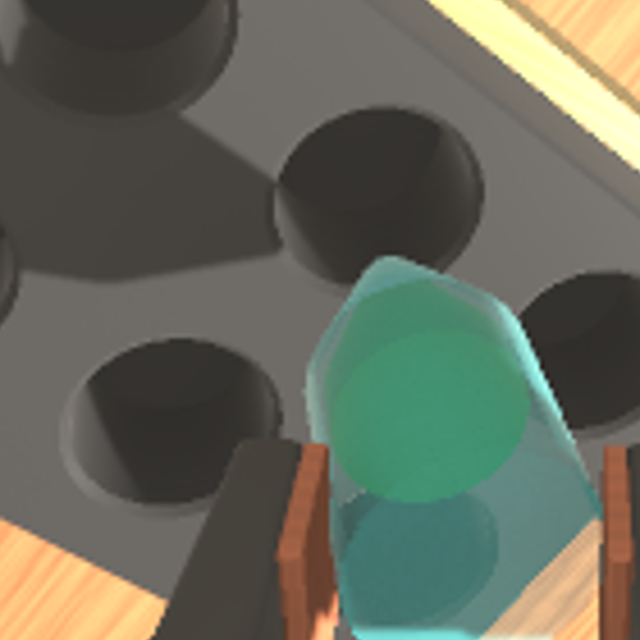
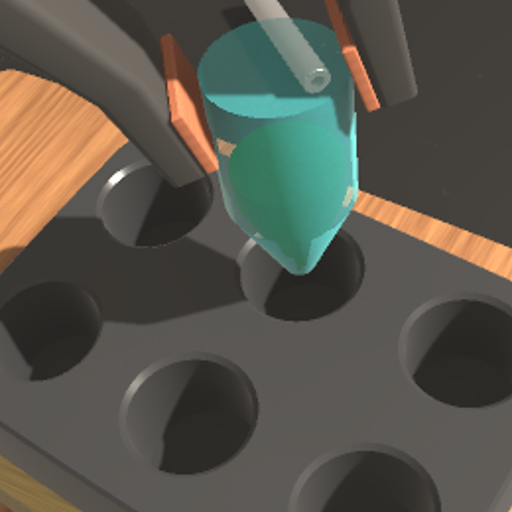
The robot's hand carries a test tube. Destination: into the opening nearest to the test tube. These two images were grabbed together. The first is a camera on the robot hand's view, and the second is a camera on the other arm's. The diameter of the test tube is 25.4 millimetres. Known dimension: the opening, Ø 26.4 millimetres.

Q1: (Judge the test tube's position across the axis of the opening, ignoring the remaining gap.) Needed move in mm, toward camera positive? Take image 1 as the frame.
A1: 5.6 mm

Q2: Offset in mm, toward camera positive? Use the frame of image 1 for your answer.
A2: -5.6 mm
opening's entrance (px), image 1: (376, 203)
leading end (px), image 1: (388, 278)
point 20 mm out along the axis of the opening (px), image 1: (401, 279)
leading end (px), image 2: (299, 262)
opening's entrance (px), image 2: (299, 268)
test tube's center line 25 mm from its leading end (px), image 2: (289, 181)
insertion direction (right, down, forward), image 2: [0.03, 0.53, 0.84]
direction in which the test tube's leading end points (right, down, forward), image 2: [0.03, 0.53, 0.84]
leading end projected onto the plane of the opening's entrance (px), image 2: (303, 289)
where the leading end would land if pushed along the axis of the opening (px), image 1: (377, 243)
